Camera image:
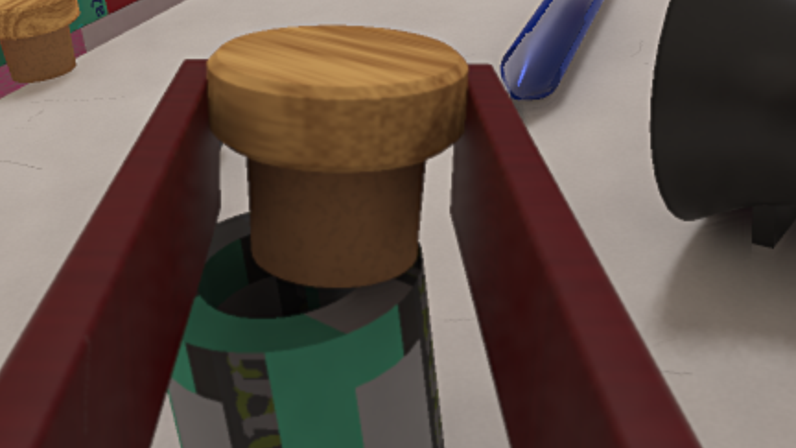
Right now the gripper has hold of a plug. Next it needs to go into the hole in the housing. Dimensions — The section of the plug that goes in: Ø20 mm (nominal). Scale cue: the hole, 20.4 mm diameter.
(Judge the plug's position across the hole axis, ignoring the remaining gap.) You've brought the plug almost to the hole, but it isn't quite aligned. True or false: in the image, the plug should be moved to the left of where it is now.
True

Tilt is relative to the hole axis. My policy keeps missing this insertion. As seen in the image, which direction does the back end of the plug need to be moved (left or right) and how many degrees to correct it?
Left, 8.8 degrees

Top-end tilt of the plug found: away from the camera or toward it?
The top end is tilted 3.5° away from the camera.
